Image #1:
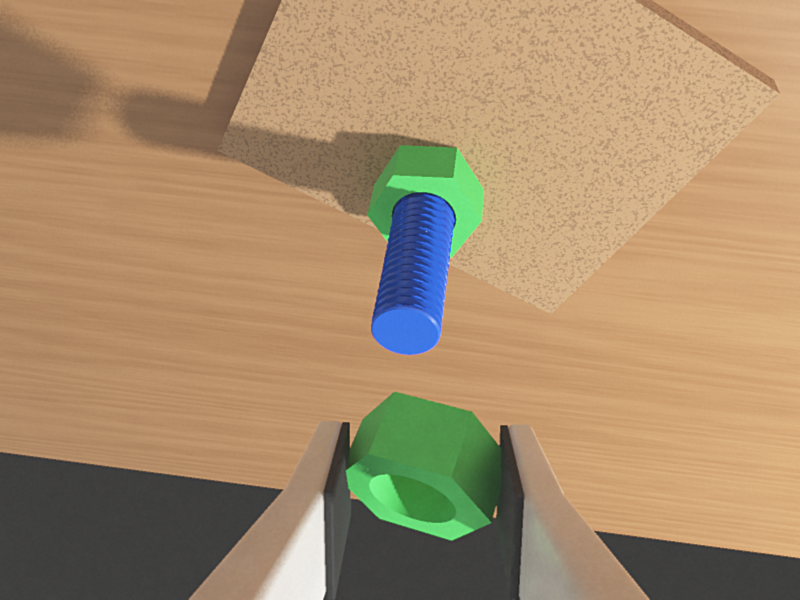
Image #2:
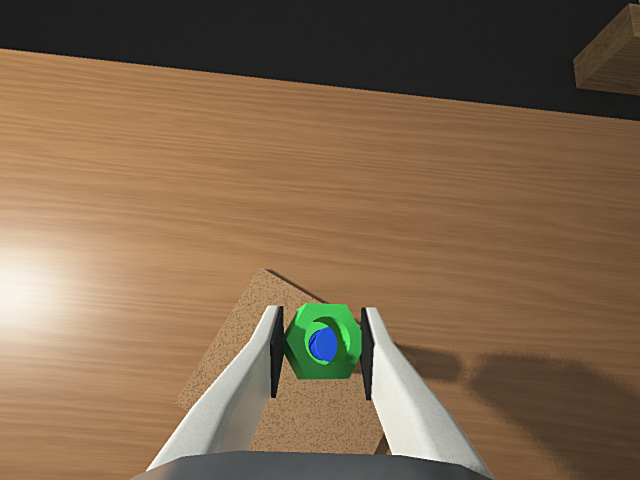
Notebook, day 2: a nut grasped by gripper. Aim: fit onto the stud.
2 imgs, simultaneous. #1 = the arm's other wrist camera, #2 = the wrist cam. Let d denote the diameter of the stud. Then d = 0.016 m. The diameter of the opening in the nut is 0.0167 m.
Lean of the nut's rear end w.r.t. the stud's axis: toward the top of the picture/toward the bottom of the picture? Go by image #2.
up
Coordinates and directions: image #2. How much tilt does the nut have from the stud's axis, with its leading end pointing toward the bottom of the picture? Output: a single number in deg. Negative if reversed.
5
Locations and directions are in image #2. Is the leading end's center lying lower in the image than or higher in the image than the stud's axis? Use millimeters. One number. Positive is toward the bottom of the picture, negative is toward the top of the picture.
0
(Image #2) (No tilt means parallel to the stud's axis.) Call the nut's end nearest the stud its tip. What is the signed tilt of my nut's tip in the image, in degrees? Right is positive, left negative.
-12°
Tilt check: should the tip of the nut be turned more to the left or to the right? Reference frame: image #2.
right
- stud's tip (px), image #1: (405, 332)
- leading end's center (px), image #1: (434, 436)
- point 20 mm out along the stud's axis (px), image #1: (393, 405)
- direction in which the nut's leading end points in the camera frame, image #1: [0.32, -0.73, 0.60]
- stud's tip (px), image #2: (331, 344)
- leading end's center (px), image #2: (316, 343)
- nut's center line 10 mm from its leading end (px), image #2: (324, 341)
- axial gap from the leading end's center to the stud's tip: 27 mm
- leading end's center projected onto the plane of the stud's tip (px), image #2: (312, 344)
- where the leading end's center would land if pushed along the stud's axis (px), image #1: (446, 335)
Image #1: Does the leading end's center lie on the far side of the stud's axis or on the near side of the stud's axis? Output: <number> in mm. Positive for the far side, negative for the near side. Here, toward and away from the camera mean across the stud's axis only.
-1
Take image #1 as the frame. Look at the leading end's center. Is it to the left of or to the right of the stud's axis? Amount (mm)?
9 mm right
